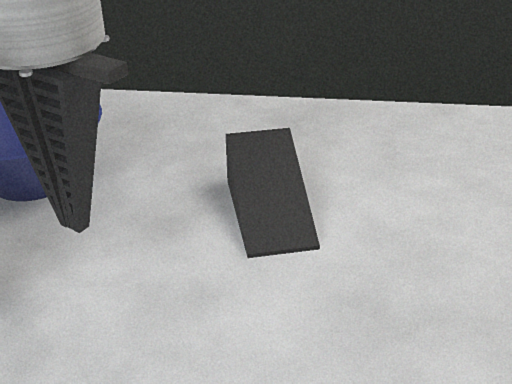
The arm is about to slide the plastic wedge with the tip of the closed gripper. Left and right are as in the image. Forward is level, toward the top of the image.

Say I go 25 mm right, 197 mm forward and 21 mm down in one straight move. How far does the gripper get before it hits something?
All the way
